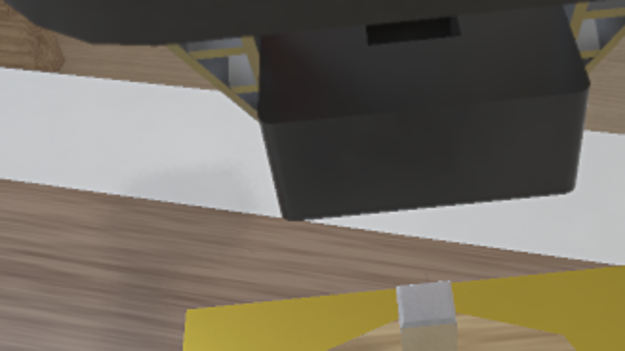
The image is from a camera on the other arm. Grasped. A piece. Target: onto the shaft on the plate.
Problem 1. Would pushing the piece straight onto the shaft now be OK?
Yes. It's lined up and straight, so slide it straight on.
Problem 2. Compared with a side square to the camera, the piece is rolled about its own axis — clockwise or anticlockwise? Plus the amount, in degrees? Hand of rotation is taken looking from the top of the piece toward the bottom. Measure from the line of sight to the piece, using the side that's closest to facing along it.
3° anticlockwise
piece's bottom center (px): (415, 116)
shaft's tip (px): (425, 301)
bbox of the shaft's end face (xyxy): [400, 281, 452, 322]
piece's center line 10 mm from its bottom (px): (412, 58)
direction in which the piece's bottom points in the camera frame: [0.06, 0.59, 0.80]
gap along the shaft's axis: 0.0445 m
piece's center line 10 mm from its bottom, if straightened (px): (412, 58)
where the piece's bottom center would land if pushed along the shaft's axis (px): (425, 302)
